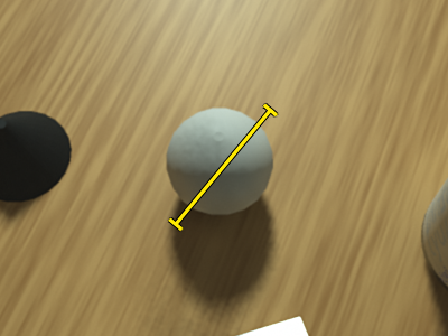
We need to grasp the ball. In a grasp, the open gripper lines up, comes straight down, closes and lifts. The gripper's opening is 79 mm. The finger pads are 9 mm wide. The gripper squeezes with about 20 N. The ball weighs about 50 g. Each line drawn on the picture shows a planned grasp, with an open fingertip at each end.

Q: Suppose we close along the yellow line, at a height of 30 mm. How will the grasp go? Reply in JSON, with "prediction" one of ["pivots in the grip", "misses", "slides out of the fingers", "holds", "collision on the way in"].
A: {"prediction": "holds"}
